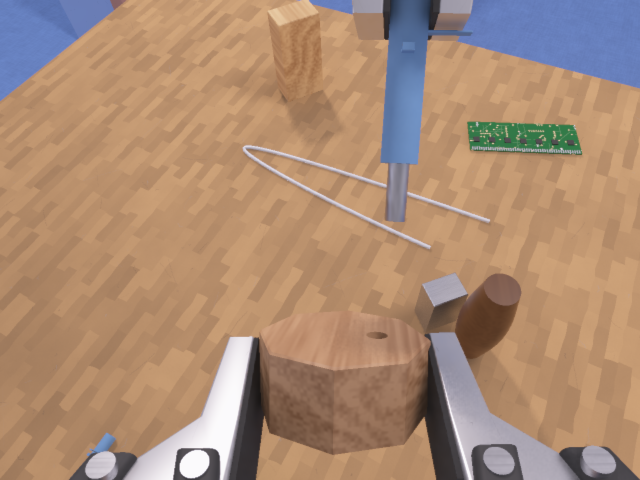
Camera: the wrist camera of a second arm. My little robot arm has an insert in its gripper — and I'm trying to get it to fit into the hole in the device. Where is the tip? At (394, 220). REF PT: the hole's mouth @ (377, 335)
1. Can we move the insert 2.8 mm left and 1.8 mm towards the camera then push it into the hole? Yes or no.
No. Swing the insert's back end 2° left, pivoting on its tip. Then make that move, and push it straight in.

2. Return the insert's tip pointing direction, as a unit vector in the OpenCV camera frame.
[-0.05, 0.99, 0.14]

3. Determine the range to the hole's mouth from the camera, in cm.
10.1 cm

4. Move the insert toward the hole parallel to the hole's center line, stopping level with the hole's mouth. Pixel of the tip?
(390, 333)

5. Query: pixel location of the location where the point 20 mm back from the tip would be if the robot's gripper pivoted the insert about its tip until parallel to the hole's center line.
(398, 119)

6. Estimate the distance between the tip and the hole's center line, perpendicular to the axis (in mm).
3.3
